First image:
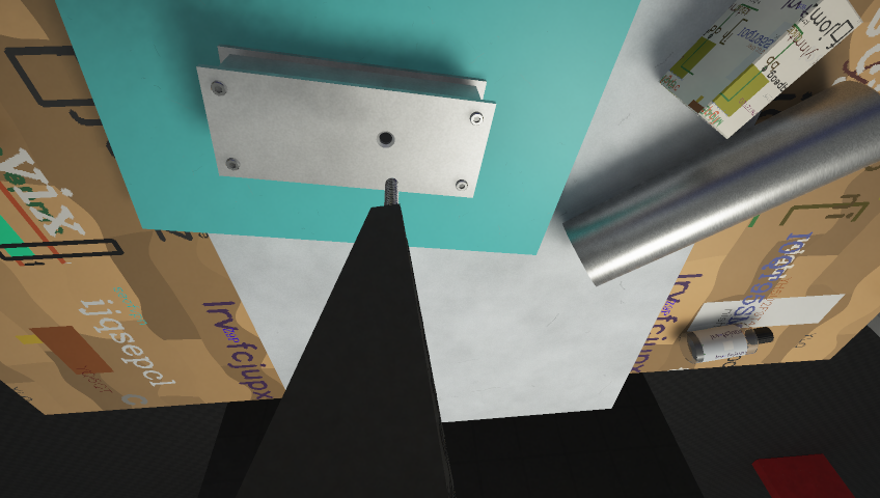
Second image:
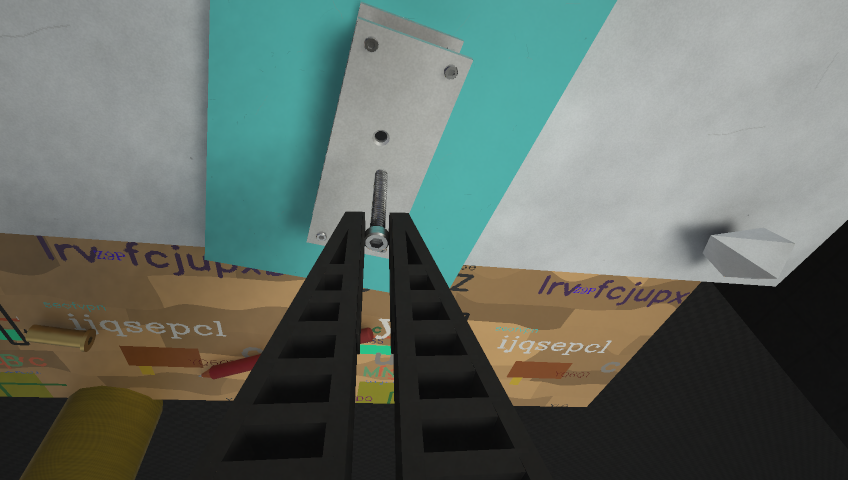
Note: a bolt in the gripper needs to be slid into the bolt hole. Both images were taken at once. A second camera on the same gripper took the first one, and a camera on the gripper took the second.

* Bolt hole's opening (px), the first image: (385, 139)
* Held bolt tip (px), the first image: (391, 183)
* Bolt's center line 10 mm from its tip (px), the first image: (391, 202)
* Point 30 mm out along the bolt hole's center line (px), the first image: (383, 188)
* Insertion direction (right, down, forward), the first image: [-0.07, -0.66, 0.75]
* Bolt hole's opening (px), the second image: (380, 138)
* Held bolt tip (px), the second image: (381, 174)
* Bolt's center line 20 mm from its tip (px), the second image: (378, 215)
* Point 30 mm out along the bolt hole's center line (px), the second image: (380, 185)
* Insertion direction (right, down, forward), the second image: [-0.07, -0.66, 0.75]
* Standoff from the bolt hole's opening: 27 mm
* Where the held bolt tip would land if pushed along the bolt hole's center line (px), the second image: (381, 131)
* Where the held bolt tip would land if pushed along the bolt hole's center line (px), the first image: (392, 139)

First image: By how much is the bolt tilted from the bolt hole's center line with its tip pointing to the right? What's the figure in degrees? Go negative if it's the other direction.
0

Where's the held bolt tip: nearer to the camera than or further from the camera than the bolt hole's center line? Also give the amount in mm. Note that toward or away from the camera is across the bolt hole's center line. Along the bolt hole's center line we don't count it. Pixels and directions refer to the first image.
0 mm

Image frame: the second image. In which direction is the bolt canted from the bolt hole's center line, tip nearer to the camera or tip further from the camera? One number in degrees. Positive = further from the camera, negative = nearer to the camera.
0
